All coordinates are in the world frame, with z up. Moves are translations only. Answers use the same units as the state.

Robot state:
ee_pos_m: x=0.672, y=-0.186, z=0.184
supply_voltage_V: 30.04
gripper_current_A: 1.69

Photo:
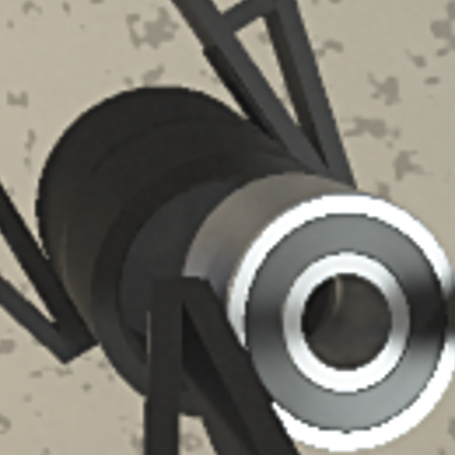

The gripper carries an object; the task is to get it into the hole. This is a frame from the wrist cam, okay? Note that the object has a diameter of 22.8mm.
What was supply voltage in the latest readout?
30.04 V
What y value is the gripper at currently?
-0.186 m
